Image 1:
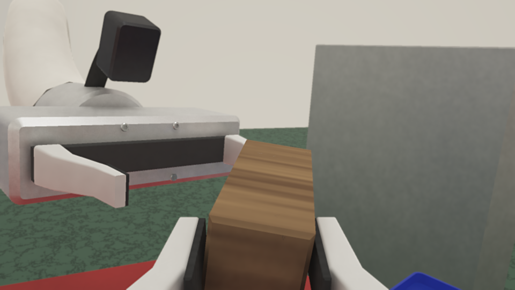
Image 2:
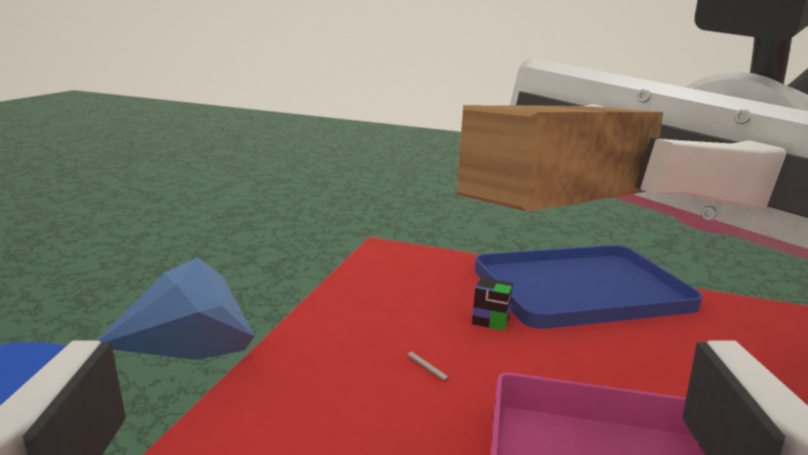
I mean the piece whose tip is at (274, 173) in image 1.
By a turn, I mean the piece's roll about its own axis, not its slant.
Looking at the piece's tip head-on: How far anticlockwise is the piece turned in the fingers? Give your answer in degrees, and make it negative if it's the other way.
8
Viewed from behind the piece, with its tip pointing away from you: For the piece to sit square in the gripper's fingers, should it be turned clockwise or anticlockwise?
anticlockwise
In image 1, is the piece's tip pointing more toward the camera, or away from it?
away
